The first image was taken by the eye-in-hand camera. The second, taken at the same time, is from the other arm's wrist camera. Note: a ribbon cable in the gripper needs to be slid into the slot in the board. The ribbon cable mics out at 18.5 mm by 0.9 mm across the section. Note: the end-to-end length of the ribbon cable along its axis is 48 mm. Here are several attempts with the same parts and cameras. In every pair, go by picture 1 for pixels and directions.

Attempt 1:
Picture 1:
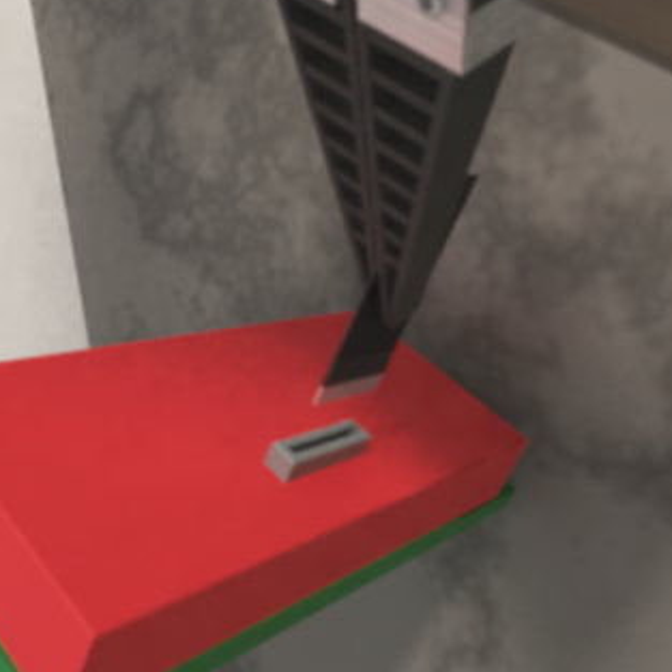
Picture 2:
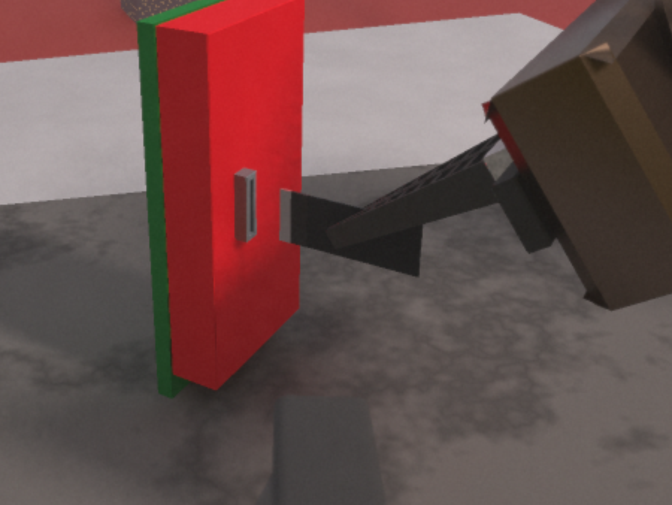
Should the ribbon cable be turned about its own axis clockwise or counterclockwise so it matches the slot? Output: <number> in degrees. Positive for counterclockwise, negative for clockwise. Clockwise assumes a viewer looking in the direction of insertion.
0

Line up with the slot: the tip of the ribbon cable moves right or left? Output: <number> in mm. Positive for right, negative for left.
0.0

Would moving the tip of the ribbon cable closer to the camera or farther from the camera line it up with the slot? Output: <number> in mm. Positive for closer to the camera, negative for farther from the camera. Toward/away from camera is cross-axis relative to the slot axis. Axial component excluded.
0.0
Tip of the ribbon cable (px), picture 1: (345, 395)
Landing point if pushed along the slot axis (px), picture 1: (324, 439)

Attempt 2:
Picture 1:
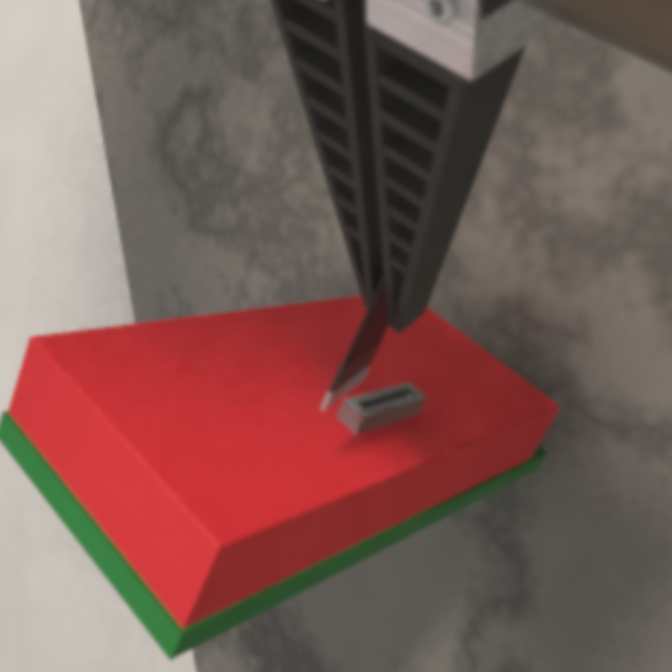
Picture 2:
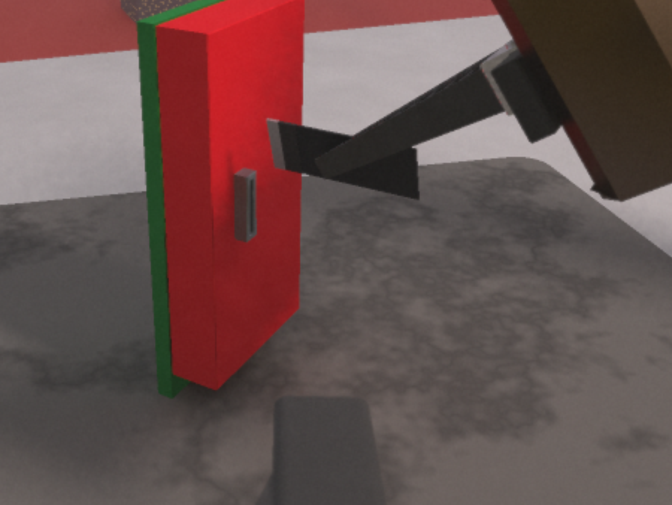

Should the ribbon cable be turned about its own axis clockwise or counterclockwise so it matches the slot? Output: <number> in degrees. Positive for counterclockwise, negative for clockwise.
-16

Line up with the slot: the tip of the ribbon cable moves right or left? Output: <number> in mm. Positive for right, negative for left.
8.7

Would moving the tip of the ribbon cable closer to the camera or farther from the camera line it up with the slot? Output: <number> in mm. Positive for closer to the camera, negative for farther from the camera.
-24.8
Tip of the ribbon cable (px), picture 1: (342, 393)
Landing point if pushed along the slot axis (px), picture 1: (324, 431)
